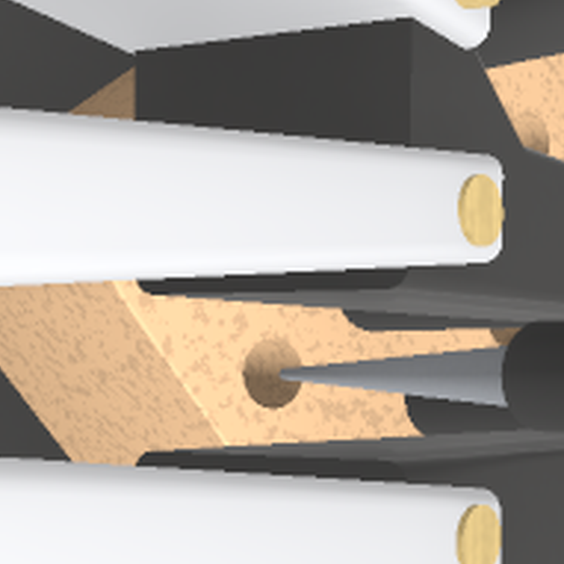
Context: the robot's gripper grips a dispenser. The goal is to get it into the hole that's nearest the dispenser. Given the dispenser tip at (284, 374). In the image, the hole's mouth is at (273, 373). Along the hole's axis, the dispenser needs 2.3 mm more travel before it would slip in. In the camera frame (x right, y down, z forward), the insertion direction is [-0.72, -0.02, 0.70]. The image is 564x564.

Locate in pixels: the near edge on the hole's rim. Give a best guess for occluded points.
(242, 373)

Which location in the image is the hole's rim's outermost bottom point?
(273, 408)

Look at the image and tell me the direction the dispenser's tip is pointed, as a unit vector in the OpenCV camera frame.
[-0.72, -0.02, 0.70]

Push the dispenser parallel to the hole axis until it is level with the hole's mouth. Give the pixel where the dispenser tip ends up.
(273, 373)

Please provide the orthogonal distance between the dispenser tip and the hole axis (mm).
0 mm
